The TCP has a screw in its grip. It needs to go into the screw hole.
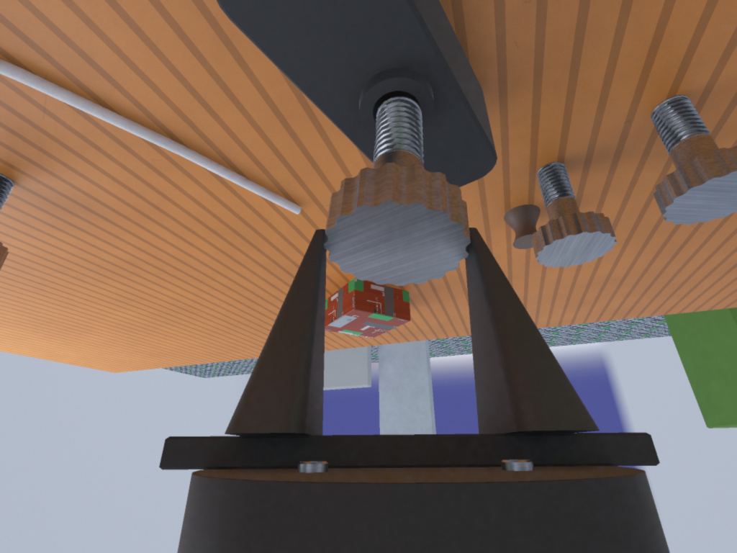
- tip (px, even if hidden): (399, 116)
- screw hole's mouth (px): (396, 112)
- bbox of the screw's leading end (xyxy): [378, 96, 420, 134]
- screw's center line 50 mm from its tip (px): (396, 232)
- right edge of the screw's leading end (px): (420, 114)
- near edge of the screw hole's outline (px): (395, 91)
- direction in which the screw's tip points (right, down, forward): [0.06, -0.86, 0.50]
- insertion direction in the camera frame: [-0.01, -0.90, 0.44]
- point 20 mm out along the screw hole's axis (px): (399, 155)
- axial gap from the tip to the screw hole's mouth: 2 mm
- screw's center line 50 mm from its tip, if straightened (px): (407, 240)
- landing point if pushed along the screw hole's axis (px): (399, 112)
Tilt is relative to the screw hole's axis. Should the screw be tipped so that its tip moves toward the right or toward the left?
Its tip should move toward the left.
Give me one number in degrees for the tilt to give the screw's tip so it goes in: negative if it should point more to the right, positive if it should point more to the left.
+3°
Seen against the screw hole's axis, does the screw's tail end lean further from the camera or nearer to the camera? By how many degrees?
nearer, 5°
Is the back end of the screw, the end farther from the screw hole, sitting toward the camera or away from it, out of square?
Toward the camera
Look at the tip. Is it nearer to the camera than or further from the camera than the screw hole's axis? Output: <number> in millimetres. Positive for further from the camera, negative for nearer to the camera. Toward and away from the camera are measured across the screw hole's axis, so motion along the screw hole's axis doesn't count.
0
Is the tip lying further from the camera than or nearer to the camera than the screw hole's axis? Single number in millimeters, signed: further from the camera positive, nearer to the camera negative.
0
